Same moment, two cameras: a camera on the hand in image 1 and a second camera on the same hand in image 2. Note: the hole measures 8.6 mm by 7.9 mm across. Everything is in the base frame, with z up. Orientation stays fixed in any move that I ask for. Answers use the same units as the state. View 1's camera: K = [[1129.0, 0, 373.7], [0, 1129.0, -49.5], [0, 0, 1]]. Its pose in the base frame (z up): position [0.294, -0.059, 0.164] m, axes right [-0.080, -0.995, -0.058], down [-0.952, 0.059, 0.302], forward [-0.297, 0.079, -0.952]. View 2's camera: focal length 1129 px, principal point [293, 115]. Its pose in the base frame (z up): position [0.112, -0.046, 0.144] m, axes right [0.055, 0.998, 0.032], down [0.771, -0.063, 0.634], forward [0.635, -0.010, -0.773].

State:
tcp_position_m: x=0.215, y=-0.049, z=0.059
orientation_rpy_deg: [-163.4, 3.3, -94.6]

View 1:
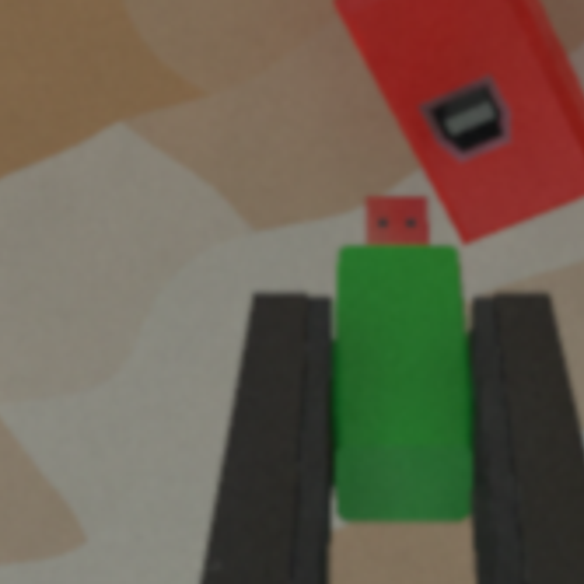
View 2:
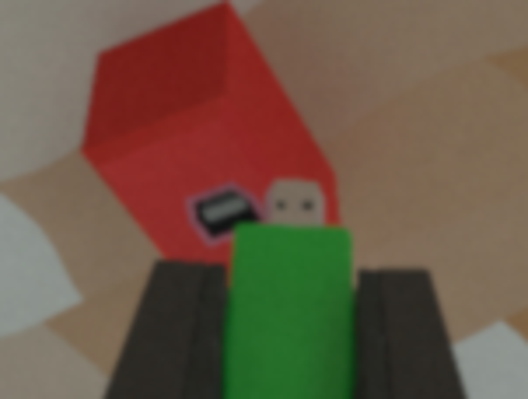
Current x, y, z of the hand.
x=0.215, y=-0.049, z=0.059
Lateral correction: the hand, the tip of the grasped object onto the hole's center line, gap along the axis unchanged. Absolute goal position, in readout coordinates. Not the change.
x=0.224, y=-0.059, z=0.059
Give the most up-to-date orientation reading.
[-163.4, 3.3, -94.6]
